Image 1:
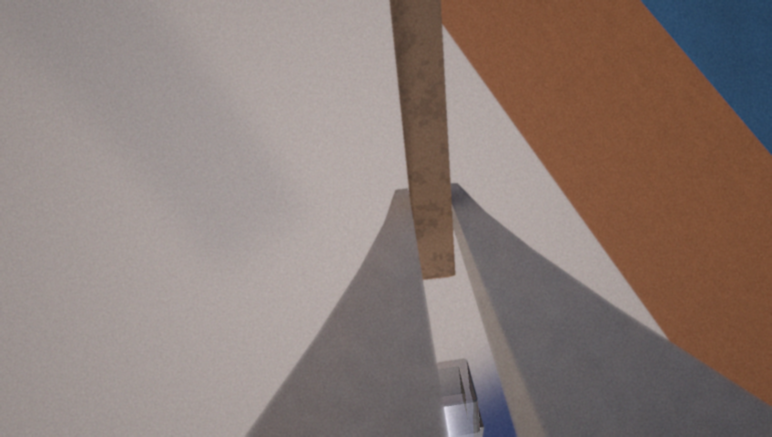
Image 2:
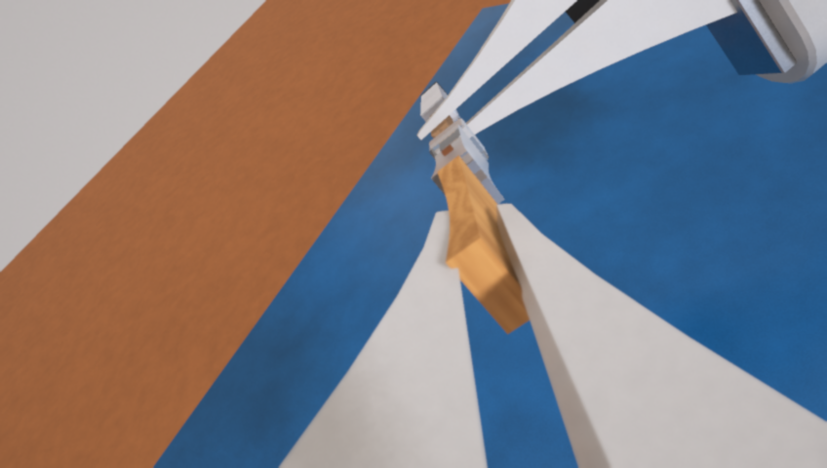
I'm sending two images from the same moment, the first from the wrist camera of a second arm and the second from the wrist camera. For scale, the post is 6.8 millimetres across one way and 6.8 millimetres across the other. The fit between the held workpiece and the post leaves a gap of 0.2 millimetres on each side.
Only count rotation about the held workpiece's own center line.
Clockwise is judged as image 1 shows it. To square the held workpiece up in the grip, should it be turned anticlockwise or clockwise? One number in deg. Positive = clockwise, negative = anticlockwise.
-31
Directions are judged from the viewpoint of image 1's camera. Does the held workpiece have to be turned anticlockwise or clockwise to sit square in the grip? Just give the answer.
Anticlockwise
